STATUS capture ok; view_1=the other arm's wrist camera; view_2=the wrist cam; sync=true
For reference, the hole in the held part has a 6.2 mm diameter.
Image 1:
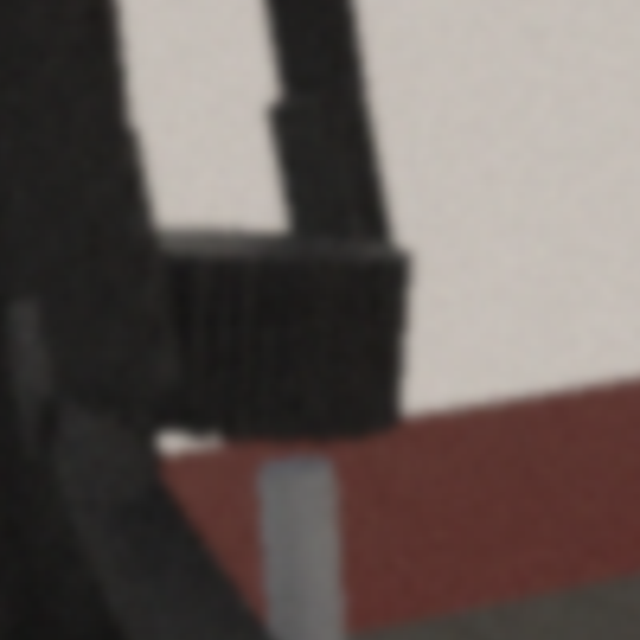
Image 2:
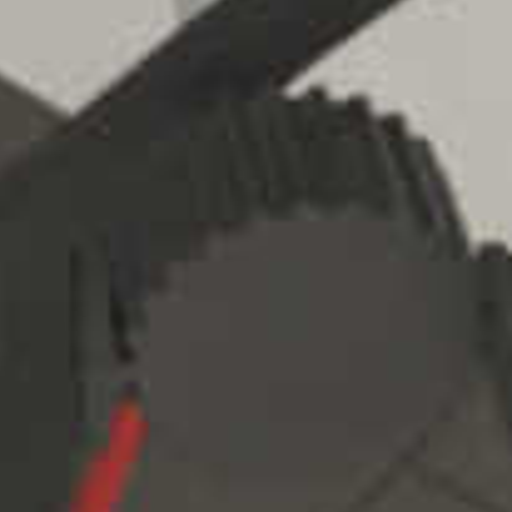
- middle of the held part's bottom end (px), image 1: (235, 411)
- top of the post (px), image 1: (296, 465)
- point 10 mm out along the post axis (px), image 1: (286, 338)
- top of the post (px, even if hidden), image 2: (257, 266)
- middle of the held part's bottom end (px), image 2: (274, 229)
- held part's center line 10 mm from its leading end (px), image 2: (298, 317)
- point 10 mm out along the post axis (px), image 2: (271, 339)
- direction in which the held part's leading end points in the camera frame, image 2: [-0.11, -0.61, 0.79]
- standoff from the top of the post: 4.0 mm
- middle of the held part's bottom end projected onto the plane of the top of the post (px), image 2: (269, 201)
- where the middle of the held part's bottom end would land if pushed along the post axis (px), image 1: (239, 461)
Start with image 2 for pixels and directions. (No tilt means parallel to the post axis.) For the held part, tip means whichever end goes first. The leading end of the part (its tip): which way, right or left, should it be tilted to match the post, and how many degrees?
Right, 2°
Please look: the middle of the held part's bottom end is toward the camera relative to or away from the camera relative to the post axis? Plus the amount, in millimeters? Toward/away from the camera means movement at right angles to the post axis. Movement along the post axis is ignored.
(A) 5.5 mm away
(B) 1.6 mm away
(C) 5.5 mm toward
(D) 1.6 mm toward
C
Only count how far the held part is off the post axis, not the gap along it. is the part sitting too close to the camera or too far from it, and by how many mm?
too close to the camera, 5.5 mm
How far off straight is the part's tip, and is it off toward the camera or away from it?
8°, toward the camera
